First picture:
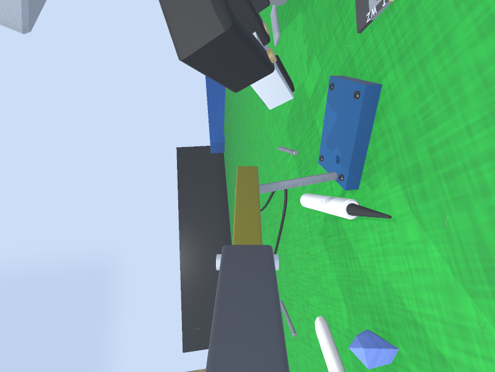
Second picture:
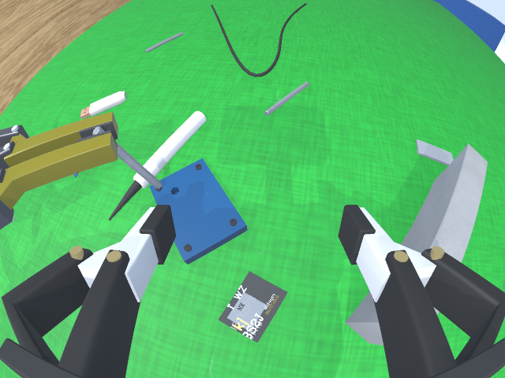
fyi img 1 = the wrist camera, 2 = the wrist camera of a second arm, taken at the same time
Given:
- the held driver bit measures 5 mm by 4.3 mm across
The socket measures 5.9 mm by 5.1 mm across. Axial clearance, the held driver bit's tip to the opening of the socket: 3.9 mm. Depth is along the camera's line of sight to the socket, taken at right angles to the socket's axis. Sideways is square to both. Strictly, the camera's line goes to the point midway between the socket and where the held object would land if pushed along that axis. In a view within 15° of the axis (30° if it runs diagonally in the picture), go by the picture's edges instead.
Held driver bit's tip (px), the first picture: (335, 175)
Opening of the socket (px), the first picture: (337, 159)
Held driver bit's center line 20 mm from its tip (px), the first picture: (304, 181)
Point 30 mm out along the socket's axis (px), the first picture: (288, 162)
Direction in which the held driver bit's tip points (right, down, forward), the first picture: [0.94, -0.16, 0.30]
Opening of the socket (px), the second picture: (174, 190)
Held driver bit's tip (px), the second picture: (159, 185)
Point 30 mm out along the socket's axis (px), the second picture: (159, 162)
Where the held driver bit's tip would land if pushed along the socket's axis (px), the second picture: (161, 188)
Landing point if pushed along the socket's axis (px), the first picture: (341, 175)
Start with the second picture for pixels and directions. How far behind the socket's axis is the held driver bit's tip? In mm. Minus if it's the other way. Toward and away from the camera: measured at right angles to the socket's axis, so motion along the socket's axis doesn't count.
7.5
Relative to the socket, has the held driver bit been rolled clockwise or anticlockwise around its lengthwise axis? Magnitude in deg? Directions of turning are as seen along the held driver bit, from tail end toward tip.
Hard to tell from this view: probably between 32.0° clockwise and 2.0° clockwise. A closer look or another angle would help.
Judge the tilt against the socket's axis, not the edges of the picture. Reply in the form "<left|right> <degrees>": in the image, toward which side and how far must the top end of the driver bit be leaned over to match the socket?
right 11.3
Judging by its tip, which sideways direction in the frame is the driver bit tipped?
Right
